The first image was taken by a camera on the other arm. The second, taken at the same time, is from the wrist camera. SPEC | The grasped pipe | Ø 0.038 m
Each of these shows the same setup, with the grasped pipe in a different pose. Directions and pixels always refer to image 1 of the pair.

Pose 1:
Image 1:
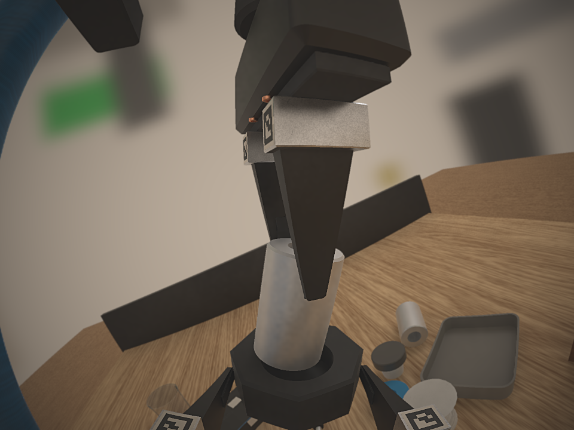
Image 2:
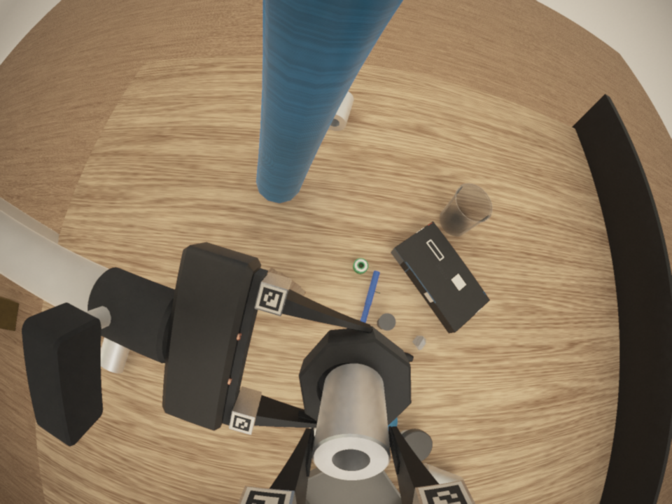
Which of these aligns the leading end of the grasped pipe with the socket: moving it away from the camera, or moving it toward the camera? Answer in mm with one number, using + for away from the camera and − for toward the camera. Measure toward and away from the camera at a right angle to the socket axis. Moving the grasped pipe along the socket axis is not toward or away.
-2.5

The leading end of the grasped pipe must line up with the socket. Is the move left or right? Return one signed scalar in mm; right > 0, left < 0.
5.3
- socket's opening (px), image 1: (297,357)
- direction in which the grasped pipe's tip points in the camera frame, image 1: [-0.16, 0.98, 0.12]

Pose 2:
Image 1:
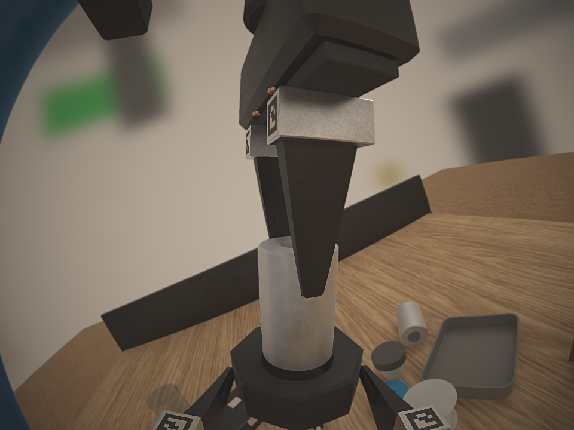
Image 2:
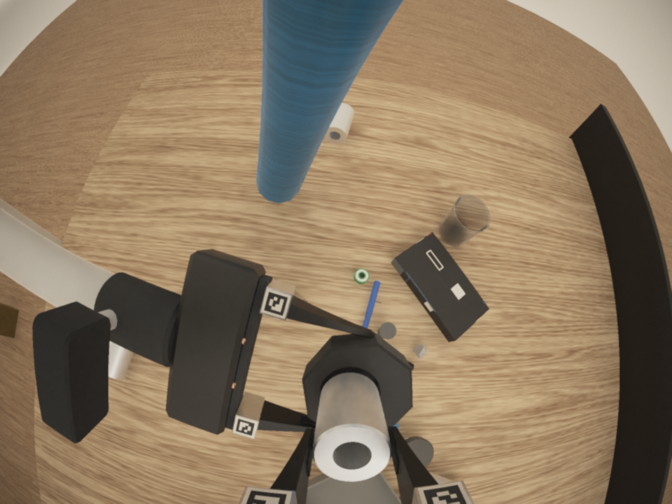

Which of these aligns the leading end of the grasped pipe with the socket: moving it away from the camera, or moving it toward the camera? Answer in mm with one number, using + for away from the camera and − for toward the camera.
0.2

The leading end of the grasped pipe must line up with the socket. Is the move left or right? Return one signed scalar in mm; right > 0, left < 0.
-0.2
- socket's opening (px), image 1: (297,357)
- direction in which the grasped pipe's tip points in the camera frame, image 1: [0.00, 0.99, 0.13]

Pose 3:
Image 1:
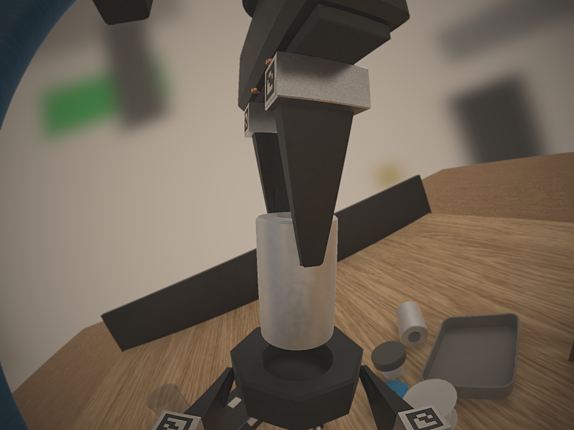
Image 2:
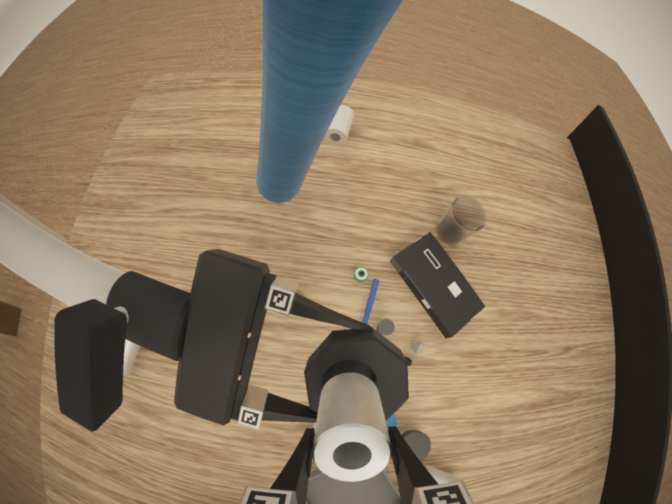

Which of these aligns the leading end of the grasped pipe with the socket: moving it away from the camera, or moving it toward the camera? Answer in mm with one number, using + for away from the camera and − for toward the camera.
0.0

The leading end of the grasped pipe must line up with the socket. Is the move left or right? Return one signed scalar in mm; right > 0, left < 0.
0.0
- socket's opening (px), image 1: (297,357)
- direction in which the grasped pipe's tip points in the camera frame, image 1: [0.01, 0.99, 0.13]
